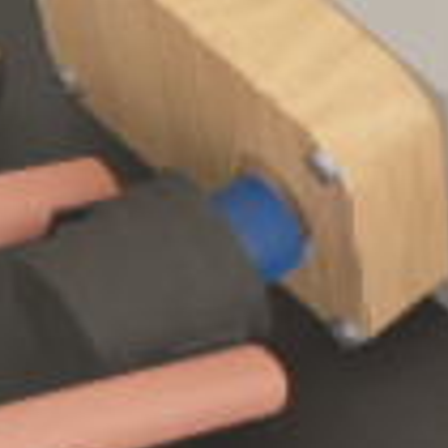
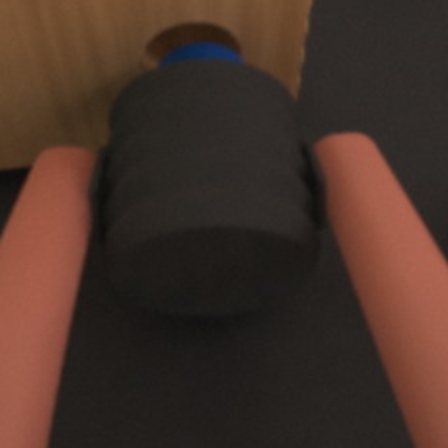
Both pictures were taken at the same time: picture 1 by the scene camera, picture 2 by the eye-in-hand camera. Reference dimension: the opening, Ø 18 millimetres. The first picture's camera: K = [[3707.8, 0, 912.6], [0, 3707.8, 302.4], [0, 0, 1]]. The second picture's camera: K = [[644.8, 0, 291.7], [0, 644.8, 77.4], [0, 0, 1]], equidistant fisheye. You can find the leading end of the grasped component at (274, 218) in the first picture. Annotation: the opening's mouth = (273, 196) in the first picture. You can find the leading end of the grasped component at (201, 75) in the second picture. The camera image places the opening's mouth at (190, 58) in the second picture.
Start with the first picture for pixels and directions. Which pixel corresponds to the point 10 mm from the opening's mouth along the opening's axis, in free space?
(227, 231)
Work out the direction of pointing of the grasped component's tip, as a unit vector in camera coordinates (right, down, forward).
[0.76, -0.50, 0.43]
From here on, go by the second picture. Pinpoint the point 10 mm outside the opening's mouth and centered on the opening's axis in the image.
(198, 100)
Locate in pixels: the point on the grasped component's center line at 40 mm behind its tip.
(212, 270)
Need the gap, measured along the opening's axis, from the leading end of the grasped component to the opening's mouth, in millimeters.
1.7 mm
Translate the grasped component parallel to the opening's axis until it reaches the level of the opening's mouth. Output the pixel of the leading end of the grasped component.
(200, 68)
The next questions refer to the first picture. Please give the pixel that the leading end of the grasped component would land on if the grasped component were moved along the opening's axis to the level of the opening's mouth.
(281, 213)
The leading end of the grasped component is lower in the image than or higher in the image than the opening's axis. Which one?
Lower
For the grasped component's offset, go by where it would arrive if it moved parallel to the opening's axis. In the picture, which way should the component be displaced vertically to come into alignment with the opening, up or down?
Up
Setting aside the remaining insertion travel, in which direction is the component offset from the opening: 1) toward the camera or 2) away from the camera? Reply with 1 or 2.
2
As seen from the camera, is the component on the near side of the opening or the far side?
far
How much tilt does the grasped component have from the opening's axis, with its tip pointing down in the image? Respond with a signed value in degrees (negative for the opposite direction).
7
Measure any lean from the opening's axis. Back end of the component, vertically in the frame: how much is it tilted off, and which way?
7°, up
